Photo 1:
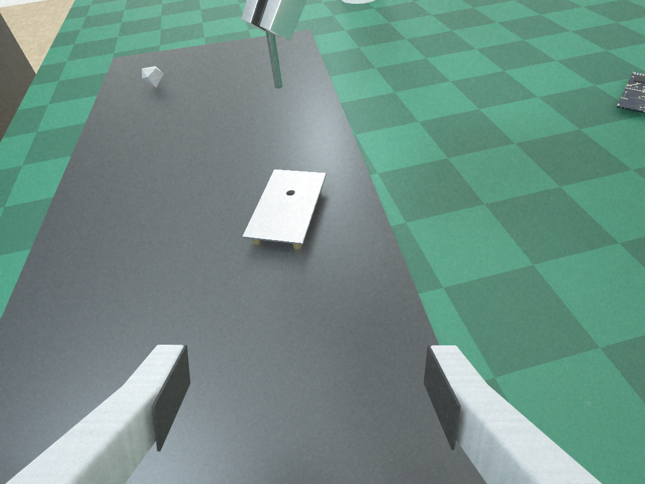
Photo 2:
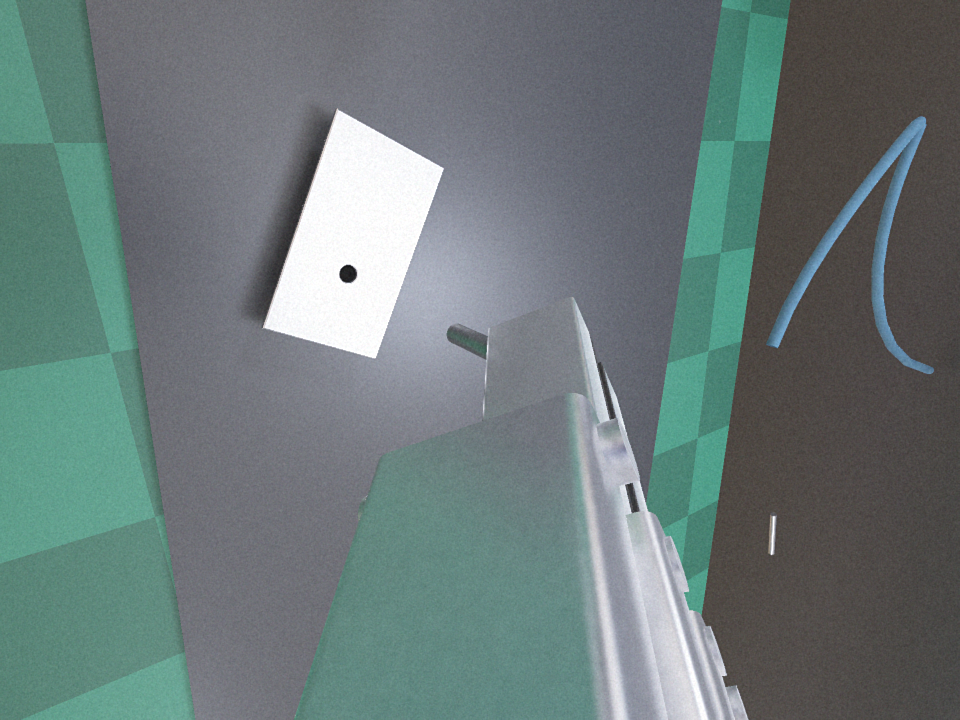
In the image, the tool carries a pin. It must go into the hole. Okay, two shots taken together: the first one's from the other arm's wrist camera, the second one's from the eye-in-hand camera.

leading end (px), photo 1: [278, 86]
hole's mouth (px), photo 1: [290, 192]
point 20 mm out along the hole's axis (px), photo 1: [286, 166]
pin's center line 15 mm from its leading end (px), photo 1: [274, 57]
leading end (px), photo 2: [455, 333]
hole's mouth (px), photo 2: [348, 274]
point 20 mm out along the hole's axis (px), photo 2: [374, 285]
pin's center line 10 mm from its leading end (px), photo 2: [483, 346]
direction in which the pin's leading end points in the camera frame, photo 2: [-0.54, -0.28, 0.79]
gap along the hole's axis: 68 mm
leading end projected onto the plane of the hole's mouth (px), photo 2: [339, 279]
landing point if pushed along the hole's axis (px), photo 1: [294, 190]
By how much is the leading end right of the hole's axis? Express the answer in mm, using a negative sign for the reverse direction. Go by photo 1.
3
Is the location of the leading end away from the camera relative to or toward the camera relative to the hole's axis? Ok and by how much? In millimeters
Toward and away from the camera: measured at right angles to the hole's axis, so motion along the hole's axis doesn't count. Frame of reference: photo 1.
1 mm away
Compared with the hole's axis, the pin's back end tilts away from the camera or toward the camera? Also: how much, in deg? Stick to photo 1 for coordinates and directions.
0.0°
